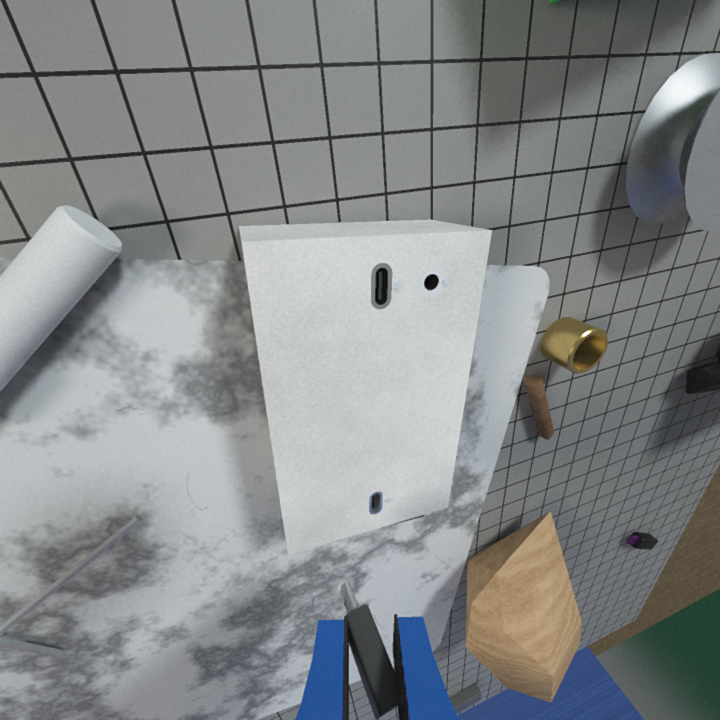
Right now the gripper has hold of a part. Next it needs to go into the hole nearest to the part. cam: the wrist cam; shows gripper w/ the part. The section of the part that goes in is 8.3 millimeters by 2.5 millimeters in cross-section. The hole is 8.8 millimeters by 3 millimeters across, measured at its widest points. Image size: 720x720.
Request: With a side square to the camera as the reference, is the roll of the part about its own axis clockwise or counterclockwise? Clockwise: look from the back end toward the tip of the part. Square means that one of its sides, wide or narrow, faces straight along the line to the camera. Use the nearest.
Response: clockwise
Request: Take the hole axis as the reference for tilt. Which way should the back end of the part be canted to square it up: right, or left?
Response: It should be canted left.
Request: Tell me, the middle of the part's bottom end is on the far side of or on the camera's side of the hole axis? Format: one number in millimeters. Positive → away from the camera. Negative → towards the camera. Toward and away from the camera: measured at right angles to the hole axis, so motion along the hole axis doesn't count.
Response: 0.7
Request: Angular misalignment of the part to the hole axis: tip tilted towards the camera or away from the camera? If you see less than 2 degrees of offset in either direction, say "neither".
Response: towards
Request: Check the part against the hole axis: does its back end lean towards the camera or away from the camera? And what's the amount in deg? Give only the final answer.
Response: away, 15 degrees
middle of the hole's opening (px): (375, 503)
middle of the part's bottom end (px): (344, 586)
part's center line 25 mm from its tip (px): (387, 702)
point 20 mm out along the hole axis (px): (401, 558)
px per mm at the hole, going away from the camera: 2.0
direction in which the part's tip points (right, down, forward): [-0.42, -0.61, 0.68]
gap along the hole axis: 19.8 mm
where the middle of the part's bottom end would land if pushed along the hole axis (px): (327, 526)
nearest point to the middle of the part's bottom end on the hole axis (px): (400, 557)
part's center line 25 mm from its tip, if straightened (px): (376, 701)
